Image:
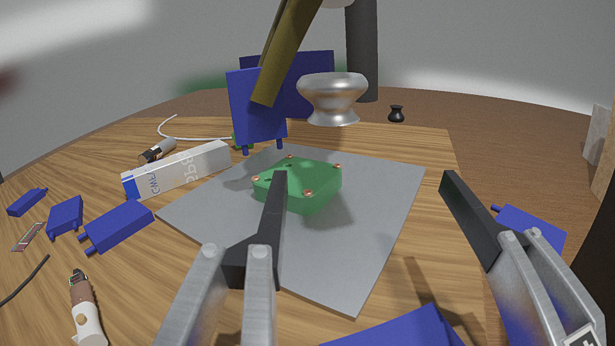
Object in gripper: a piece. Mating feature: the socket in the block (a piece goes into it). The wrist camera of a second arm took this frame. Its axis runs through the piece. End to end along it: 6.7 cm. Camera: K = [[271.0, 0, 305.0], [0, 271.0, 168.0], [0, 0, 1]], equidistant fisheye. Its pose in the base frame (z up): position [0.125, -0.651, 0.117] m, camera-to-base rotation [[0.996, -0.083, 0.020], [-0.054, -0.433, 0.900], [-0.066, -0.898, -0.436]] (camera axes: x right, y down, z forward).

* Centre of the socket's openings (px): x=278, y=172
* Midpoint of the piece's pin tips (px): x=263, y=151
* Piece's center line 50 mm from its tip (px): x=255, y=90
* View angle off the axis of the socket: 64°
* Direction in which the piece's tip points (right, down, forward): [0.07, 0.90, 0.44]

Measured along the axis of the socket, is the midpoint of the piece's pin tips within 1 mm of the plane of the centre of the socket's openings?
No
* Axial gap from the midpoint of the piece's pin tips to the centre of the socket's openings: 17.2 mm
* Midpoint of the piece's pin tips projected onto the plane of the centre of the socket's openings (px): x=265, y=170
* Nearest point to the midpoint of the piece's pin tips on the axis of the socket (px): x=276, y=152

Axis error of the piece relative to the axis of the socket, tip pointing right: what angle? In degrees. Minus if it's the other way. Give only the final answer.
0

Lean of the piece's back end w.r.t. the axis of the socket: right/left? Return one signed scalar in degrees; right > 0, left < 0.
0

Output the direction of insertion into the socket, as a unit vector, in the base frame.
[0.00, 0.00, -1.00]

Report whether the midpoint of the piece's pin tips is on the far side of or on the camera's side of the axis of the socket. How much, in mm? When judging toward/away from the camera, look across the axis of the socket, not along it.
Far side, 5.2 mm

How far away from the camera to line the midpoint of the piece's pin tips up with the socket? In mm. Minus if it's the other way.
-5.2

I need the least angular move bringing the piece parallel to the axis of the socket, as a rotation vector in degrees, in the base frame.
[0, 0, 0]

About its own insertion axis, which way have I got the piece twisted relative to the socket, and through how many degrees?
Clockwise, through 39 degrees.

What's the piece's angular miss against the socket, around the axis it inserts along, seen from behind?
39 degrees clockwise

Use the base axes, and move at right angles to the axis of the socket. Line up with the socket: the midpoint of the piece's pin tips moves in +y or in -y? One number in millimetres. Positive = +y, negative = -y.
-4.1
